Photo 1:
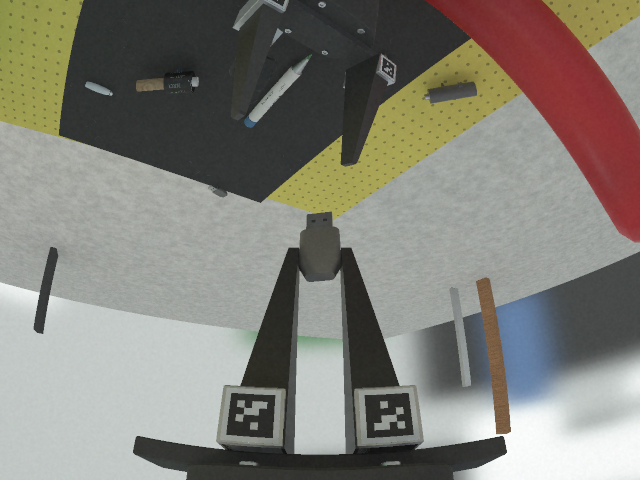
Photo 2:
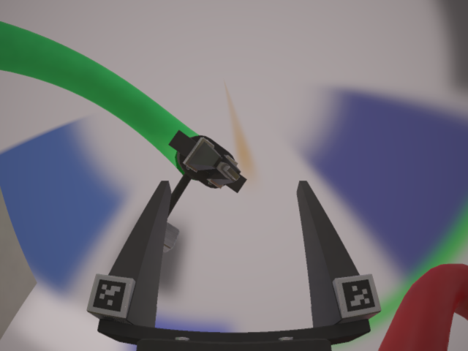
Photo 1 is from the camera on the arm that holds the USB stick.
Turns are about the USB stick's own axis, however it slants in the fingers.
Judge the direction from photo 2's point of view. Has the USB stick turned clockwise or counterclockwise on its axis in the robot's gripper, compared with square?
clockwise
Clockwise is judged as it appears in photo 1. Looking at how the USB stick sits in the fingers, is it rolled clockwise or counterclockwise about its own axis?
counterclockwise
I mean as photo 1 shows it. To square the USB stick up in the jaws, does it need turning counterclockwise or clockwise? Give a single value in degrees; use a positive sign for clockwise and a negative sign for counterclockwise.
8
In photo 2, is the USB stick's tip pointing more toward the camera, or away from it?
toward
